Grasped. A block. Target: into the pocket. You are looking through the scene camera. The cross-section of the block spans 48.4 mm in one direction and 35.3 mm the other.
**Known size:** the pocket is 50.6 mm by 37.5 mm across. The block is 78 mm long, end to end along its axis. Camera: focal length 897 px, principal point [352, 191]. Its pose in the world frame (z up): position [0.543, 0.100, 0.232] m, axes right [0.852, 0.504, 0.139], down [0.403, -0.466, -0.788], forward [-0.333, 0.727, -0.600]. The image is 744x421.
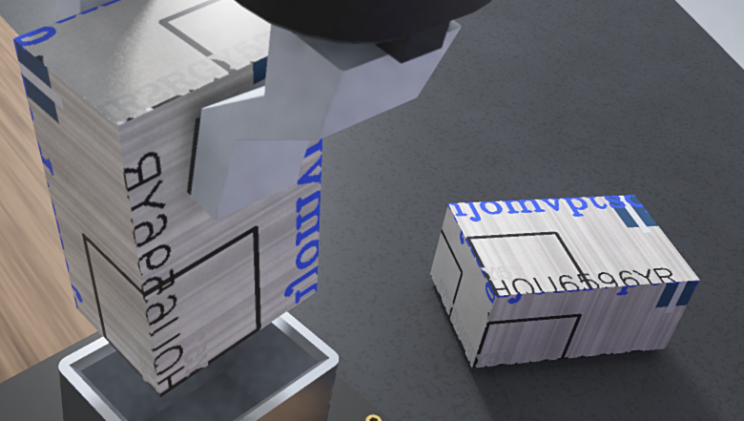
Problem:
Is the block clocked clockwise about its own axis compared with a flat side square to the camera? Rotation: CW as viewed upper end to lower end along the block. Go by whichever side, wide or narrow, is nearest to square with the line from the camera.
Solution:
No
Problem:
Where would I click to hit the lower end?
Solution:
[199, 299]
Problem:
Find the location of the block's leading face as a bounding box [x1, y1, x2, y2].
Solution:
[76, 219, 317, 397]
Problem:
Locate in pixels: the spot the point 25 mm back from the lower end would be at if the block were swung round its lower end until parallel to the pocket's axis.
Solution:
[202, 223]
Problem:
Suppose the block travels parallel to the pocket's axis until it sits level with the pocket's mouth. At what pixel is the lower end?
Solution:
[196, 357]
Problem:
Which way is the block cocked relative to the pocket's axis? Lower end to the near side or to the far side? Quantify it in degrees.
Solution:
4.3° to the far side
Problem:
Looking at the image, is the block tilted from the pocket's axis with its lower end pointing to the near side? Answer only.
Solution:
No
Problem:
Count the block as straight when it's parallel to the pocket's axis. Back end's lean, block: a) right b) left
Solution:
b
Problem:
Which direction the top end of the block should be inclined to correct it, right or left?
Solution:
It should be inclined to the right.
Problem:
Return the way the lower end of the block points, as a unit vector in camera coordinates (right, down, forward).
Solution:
[-0.05, 0.74, 0.67]
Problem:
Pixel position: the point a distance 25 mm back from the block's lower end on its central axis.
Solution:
[192, 229]
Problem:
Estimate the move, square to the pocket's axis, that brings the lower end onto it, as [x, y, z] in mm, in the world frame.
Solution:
[2.4, -0.1, 0.0]
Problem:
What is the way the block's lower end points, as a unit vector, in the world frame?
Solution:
[0.03, 0.12, -0.99]
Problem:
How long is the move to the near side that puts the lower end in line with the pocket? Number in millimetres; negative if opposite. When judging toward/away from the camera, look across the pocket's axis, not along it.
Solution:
1
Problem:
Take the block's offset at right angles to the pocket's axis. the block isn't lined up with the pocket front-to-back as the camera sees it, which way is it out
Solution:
back, away from the camera
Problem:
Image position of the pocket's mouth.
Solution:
[203, 361]
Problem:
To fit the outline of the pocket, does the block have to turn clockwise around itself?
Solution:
No
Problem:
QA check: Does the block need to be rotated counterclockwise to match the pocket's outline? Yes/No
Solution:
Yes
